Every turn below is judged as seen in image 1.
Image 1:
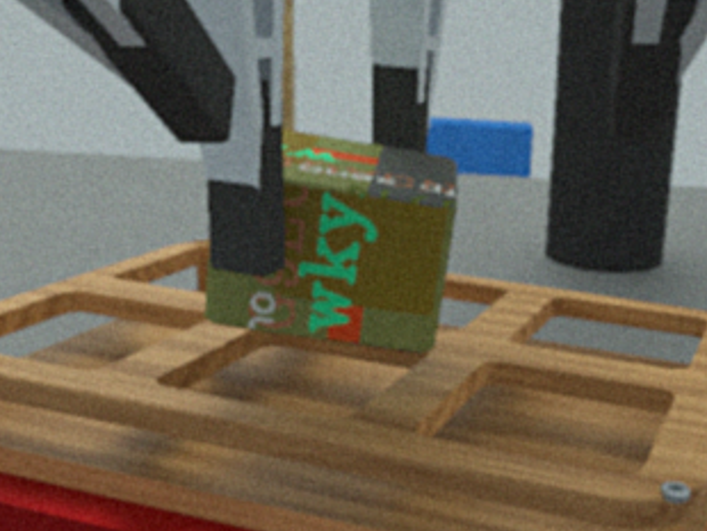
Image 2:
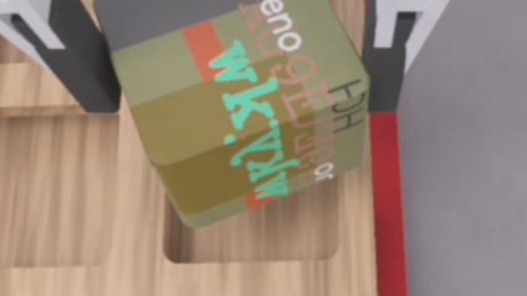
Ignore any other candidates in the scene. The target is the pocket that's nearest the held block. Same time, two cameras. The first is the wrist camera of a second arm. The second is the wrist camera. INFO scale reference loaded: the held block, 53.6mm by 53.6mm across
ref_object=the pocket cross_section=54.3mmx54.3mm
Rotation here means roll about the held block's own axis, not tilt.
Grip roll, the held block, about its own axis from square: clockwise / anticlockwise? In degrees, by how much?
Anticlockwise, 24°
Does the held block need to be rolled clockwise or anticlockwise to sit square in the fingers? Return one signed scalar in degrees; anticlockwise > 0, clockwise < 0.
-24
